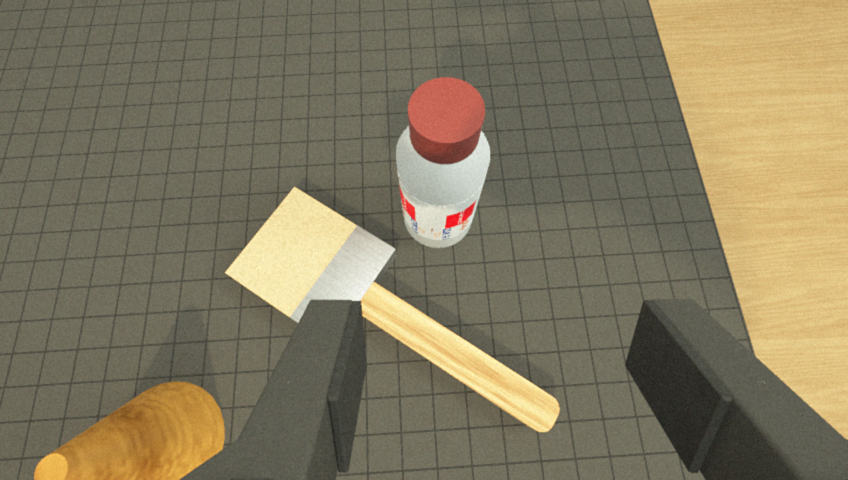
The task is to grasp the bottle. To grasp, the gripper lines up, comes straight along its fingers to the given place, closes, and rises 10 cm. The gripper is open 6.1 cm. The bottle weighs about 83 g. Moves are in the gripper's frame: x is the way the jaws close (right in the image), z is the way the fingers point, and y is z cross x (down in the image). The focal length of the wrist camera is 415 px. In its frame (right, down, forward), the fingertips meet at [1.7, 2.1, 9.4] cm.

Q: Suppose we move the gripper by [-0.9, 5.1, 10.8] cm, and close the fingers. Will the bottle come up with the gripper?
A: No
